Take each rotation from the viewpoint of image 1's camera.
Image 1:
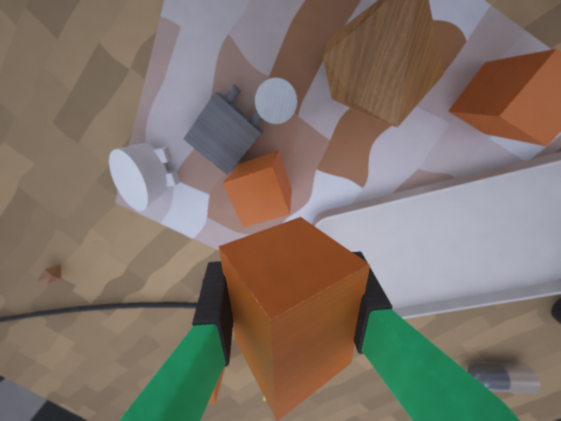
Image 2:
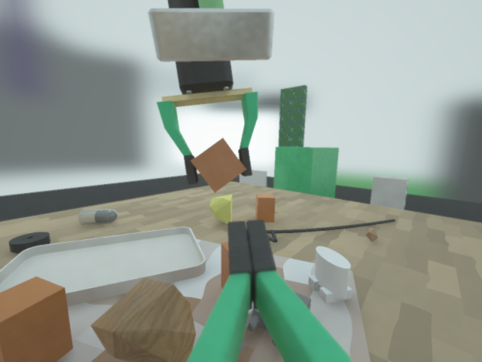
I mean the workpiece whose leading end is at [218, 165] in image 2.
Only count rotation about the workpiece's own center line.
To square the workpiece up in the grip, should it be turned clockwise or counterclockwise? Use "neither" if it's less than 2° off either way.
Clockwise
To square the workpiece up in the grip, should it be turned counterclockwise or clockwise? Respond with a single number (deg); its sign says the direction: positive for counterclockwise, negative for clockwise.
-28.2
